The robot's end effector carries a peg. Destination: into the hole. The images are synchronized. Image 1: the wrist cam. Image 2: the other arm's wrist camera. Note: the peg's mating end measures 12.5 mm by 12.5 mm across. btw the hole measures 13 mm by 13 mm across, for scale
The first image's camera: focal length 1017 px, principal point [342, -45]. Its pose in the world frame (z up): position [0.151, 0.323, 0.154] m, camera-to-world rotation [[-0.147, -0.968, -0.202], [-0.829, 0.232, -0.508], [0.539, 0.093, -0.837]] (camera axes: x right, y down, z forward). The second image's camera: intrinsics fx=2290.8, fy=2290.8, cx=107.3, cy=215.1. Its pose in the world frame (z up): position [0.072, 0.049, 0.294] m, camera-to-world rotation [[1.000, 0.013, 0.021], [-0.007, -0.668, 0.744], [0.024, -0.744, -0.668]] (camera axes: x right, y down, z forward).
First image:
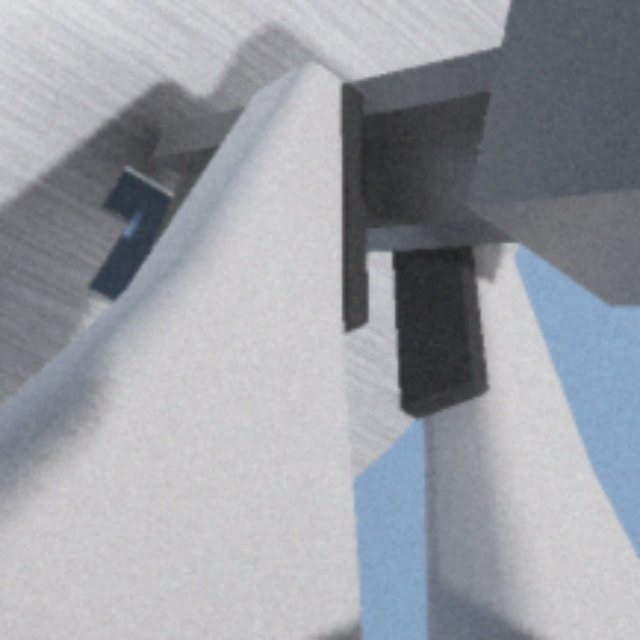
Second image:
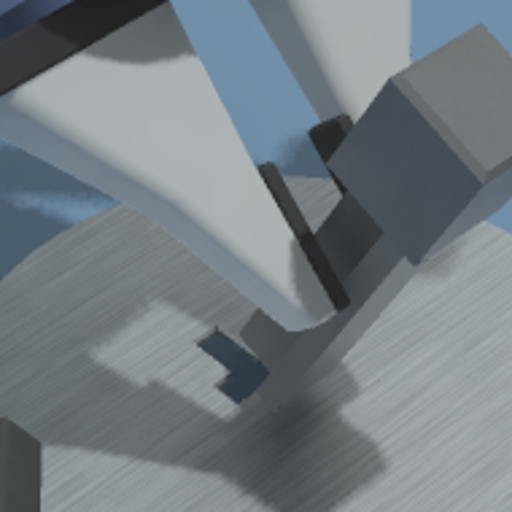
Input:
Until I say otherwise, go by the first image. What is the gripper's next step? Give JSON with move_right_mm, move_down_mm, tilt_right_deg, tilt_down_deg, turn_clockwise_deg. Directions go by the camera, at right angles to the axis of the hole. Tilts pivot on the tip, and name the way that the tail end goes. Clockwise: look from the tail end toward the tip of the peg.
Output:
{"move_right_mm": -3.9, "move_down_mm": 5.7, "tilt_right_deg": -13, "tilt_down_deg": 19, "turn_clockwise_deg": 0}
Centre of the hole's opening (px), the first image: [139, 246]
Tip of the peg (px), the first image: [185, 202]
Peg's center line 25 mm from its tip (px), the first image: [336, 181]
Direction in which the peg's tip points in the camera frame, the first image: [-0.68, 0.25, 0.69]
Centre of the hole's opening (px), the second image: [237, 357]
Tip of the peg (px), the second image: [273, 361]
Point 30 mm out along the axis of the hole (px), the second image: [250, 209]
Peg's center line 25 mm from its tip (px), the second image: [338, 280]
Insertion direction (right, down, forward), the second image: [-0.02, 0.74, 0.67]
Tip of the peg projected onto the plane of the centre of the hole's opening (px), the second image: [271, 381]
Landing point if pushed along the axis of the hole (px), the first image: [170, 192]
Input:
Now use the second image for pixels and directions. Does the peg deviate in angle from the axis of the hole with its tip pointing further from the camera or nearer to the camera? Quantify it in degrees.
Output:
14° further
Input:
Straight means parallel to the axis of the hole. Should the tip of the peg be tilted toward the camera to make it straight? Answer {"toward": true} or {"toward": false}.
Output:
{"toward": true}
